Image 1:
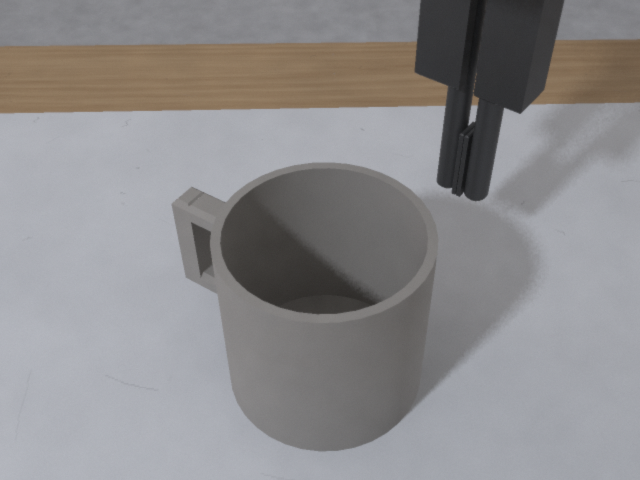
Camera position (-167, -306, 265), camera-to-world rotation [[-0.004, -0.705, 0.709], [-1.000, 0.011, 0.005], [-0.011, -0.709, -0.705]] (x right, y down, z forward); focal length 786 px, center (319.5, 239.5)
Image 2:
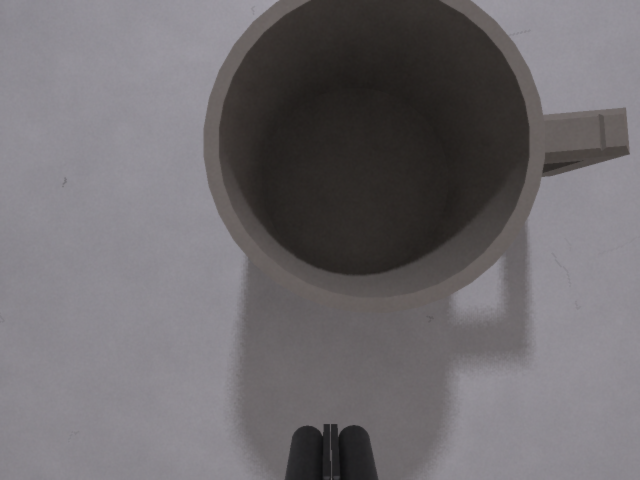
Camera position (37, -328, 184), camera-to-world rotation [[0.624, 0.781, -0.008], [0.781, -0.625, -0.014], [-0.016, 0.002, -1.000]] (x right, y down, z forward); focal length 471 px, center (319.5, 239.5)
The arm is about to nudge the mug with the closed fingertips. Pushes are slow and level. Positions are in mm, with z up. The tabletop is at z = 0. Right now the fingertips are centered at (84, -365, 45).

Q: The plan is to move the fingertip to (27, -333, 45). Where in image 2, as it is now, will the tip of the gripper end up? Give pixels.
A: (295, 223)

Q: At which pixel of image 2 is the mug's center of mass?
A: (378, 168)

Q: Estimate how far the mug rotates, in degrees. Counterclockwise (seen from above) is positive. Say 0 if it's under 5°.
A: -18
